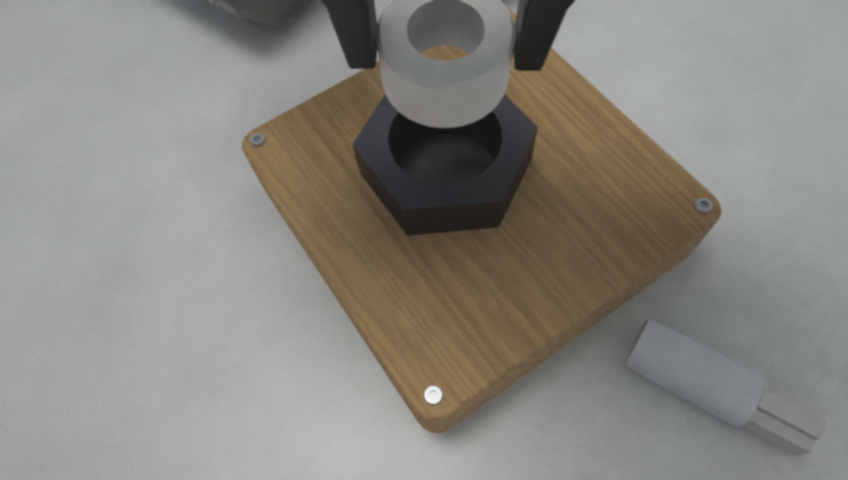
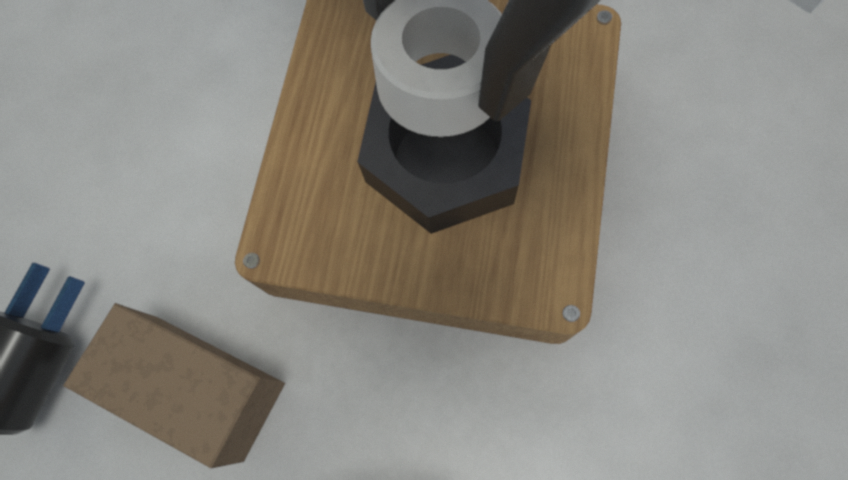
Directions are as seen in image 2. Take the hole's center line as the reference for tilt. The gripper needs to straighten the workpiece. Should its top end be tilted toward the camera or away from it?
toward
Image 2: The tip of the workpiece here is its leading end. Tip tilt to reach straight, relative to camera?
4.9° away from the camera.
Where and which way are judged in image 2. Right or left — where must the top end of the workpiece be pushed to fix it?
It must be pushed to the left.
